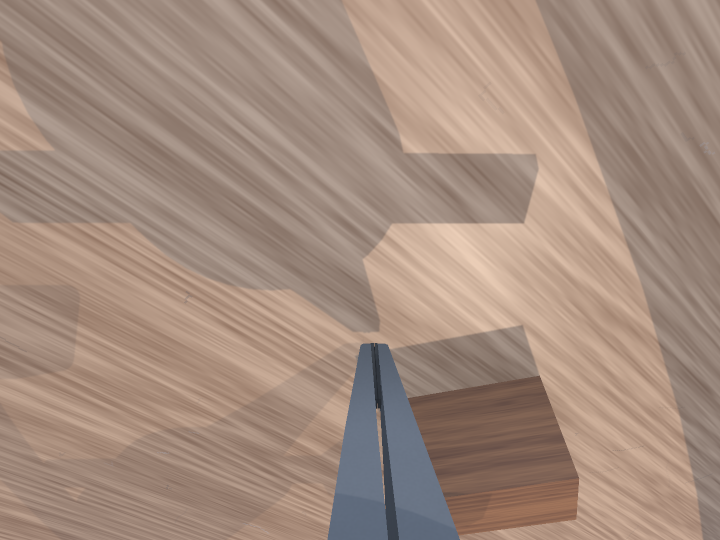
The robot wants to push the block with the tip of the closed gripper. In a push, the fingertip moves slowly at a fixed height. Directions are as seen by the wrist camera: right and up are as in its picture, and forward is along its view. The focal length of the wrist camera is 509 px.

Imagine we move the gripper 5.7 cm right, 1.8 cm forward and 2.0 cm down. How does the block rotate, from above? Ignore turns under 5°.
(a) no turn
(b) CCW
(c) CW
c
